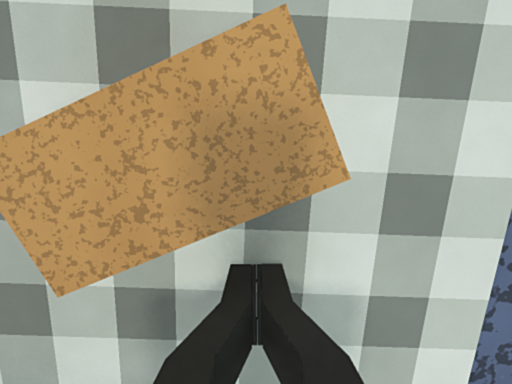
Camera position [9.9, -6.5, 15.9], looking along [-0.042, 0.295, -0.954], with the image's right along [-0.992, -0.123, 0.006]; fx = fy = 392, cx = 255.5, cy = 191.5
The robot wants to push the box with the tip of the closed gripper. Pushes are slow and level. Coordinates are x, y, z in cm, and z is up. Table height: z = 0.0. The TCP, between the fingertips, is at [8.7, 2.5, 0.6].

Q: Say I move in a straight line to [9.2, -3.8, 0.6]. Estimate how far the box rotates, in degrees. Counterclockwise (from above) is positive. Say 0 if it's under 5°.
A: 28

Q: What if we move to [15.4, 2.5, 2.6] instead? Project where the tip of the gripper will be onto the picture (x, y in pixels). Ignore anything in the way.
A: [82, 293]

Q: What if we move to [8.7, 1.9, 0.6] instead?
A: [258, 272]
